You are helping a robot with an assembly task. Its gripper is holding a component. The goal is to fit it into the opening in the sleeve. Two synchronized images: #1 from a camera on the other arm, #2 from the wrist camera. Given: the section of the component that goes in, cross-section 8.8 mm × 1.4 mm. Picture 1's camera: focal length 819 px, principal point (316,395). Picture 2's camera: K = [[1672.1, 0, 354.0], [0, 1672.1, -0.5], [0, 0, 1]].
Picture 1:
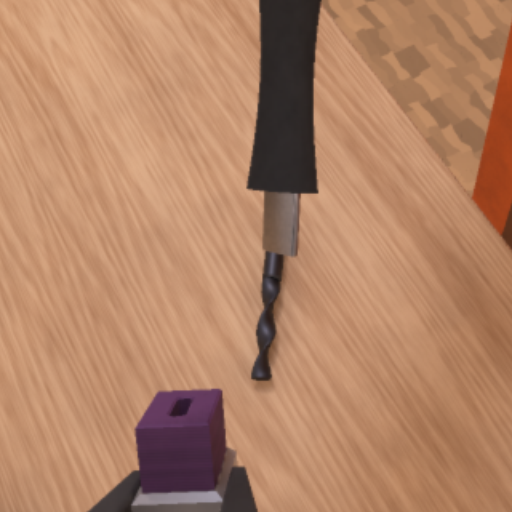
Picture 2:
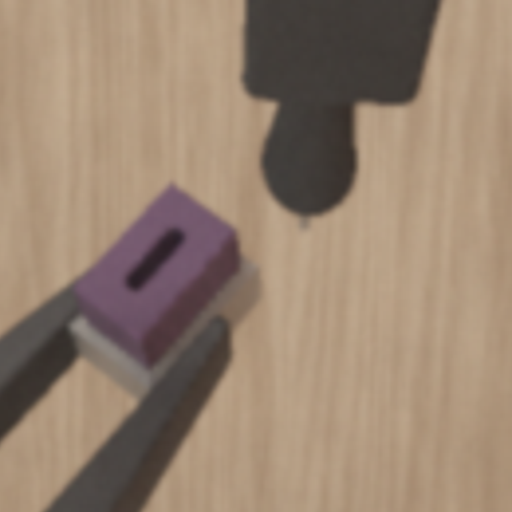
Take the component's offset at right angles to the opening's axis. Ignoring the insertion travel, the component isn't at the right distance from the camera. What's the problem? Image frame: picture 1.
It's too far from the camera.

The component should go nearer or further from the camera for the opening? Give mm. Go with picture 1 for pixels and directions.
Nearer, 7.9 mm.

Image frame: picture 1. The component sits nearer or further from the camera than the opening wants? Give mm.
Further, 7.9 mm.

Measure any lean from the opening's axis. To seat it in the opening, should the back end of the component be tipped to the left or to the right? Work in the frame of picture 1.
left

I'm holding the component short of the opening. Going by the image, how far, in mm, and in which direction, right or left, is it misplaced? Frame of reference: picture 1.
17.6 mm, right

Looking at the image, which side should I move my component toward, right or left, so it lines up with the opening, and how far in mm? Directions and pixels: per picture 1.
Left, 17.6 mm

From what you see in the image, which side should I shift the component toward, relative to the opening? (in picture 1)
The left
